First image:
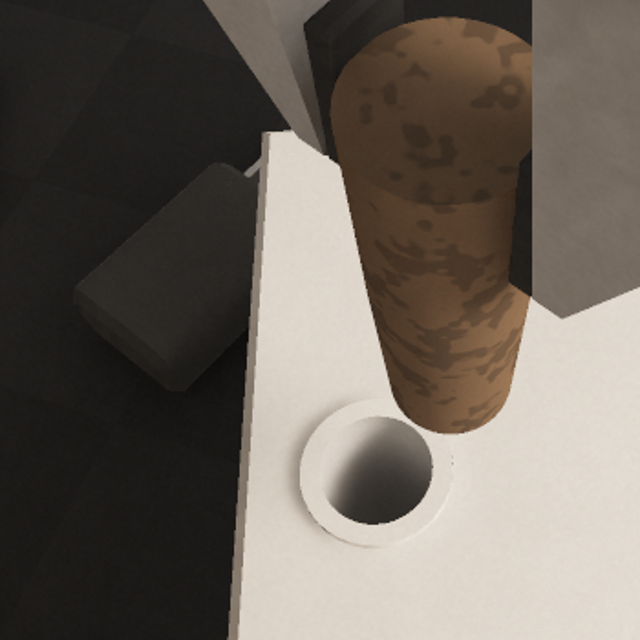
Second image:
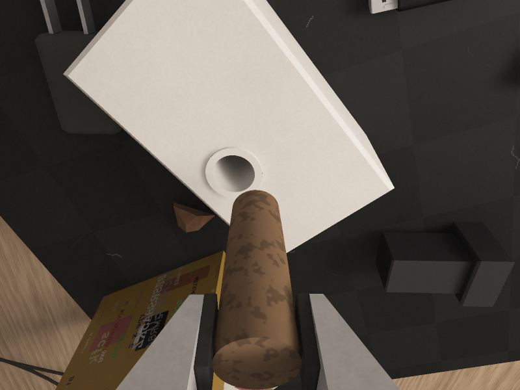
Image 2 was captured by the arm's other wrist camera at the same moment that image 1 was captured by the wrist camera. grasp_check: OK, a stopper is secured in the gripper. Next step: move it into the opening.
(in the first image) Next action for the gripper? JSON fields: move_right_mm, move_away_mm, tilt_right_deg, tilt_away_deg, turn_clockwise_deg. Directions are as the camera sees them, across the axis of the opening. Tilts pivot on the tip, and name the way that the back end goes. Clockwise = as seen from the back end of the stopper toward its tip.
{"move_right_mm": -9.5, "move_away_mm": 2.8, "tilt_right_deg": -1, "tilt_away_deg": 3, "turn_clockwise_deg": 0}
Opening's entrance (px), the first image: (376, 468)
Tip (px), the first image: (450, 376)
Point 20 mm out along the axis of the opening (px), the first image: (356, 400)
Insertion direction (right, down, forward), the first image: [0.03, 0.50, 0.87]
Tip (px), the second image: (255, 209)
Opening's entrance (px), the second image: (233, 174)
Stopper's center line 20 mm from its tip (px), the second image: (256, 266)
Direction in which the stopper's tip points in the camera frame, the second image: [-0.01, -0.55, 0.84]
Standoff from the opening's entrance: 27.3 mm
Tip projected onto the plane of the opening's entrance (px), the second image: (259, 159)
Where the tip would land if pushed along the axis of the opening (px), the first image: (459, 475)

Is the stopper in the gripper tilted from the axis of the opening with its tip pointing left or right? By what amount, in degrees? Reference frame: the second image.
3.0° left
